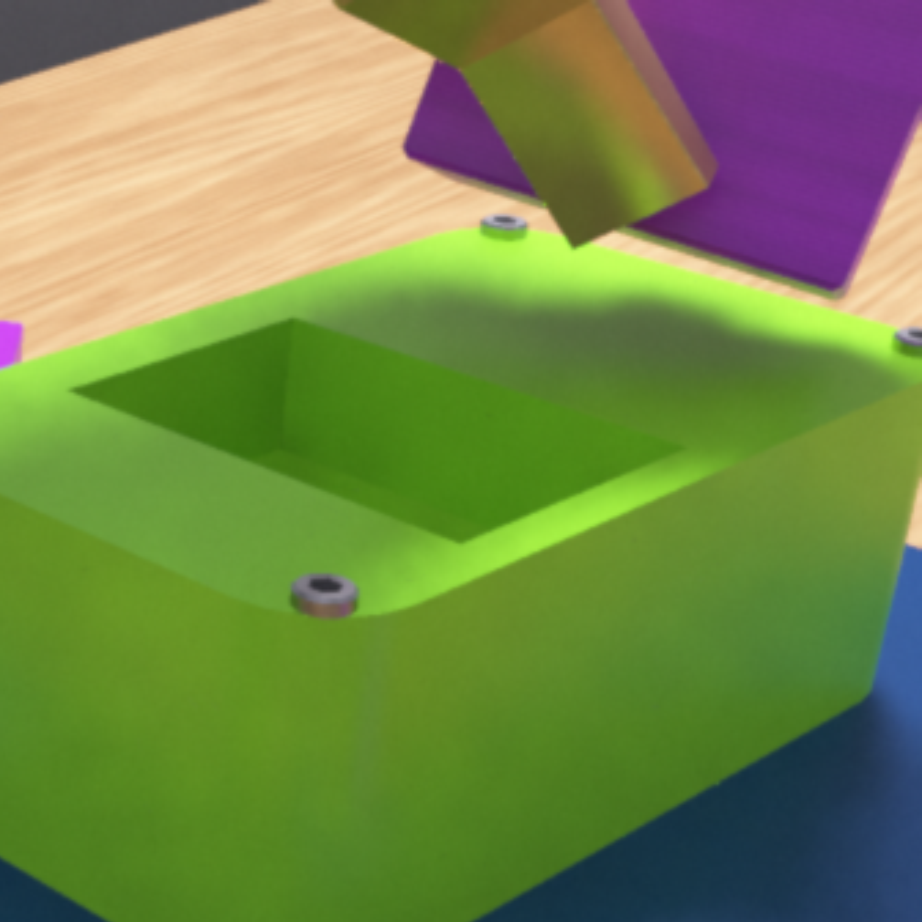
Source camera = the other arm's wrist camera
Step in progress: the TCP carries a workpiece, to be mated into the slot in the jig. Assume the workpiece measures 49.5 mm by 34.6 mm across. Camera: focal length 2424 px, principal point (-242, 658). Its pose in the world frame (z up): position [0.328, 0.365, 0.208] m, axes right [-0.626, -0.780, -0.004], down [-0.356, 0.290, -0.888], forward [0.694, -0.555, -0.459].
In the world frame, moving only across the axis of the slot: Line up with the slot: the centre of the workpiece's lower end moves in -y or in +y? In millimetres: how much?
+y, 41.6 mm
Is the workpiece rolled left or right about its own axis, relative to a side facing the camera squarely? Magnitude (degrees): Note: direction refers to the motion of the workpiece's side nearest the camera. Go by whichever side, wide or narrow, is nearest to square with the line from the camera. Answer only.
Left, 6 degrees
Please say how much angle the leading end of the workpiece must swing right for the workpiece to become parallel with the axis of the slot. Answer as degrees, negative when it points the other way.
13
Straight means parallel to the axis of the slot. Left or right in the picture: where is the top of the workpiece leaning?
Right
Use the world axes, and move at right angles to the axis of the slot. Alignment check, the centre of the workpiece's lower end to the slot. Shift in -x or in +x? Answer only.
+x
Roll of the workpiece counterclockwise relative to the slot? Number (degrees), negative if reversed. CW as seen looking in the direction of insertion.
24
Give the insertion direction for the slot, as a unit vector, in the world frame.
[0.00, 0.00, -1.00]
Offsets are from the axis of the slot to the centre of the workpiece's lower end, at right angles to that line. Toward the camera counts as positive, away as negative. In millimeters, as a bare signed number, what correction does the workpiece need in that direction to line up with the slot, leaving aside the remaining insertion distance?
33.4
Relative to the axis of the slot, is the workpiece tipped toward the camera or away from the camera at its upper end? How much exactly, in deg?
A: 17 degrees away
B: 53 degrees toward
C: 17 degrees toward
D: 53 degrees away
A
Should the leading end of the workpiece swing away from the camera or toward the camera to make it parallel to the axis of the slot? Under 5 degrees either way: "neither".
Away
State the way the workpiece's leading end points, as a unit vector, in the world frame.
[0.03, 0.37, -0.93]
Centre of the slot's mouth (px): (367, 418)
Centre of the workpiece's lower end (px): (626, 231)
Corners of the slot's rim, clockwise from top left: (66, 390), (293, 317), (687, 447), (460, 544)
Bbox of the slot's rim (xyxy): [66, 317, 687, 544]
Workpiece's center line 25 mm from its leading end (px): (710, 20)
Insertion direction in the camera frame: [0.00, 0.89, 0.46]
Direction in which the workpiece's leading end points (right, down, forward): [-0.30, 0.92, 0.24]
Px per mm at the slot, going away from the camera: 3.3
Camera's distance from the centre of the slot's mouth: 27.7 cm
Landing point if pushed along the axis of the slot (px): (607, 342)
